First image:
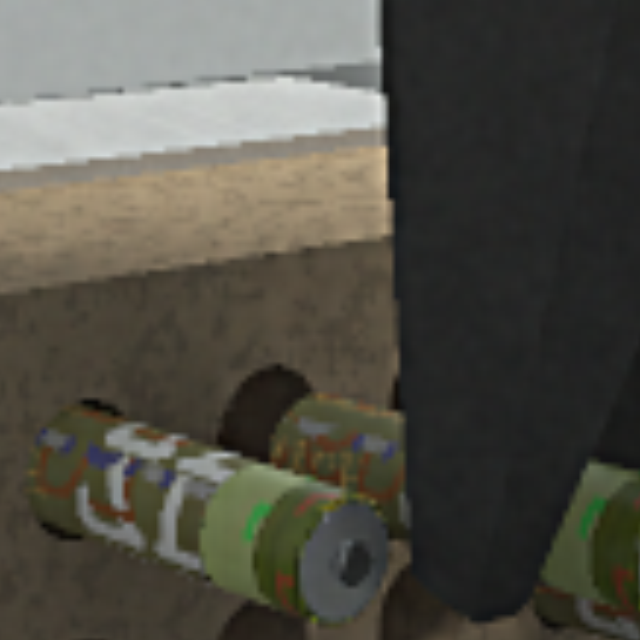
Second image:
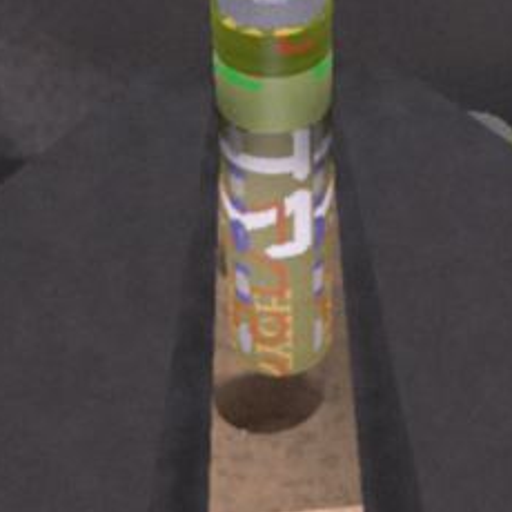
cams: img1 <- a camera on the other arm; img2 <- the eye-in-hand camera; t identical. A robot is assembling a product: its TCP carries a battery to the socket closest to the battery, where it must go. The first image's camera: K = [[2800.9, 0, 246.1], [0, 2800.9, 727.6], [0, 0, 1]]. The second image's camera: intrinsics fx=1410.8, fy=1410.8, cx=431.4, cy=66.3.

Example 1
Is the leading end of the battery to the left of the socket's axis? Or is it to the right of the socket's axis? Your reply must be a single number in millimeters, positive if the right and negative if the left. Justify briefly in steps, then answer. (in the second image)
Tip at [281, 339], socket at [269, 389]
Gap along the axis ≈ 7.7 mm
Pushed straight in, it lands at [286, 389]
Its miss has a component of 17.2 px to the right
Scale that way ≈ 9.29 px/mm
Offset = 17.2 / 9.29 = 1.9 mm
=> 1.9

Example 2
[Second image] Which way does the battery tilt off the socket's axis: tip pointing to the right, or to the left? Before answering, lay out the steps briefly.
Tip at [281, 339]
30 mm back along its center line: [275, 120]
If it were straight, that would be at [256, 112]
The difference has a component of 17.3 px to the right
At about 10.84 px/mm, that's 17.3 / 10.84 = 1.6 mm
Its rear end leans asin(1.6 / 30) = 3° that way, so its tip points to the left
=> left

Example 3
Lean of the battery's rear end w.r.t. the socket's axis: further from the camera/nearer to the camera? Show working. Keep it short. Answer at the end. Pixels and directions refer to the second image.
Tip at [281, 339]
30 mm back along its center line: [275, 120]
If it were straight, that would be at [256, 112]
The difference has a component of 9.4 px nearer to the camera
At about 6.46 px/mm, that's 9.4 / 6.46 = 1.5 mm
Its rear end leans asin(1.5 / 30) = 3° that way, so its tip points further from the camera
=> nearer

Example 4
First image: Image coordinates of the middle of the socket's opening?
[268, 432]

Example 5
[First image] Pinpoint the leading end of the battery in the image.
[312, 452]

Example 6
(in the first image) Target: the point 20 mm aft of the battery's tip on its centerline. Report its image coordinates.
[468, 496]

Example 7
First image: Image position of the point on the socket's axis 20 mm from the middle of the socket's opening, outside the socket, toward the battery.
[426, 481]

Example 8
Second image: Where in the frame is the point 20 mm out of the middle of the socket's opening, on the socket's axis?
[253, 253]

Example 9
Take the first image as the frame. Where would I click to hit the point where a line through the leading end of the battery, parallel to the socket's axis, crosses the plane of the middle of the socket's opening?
[253, 434]

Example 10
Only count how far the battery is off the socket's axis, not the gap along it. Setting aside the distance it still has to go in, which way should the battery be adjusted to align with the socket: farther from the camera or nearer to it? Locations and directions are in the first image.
Farther

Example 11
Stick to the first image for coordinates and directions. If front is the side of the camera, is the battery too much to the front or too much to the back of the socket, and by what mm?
Too much to the front, 1.8 mm.
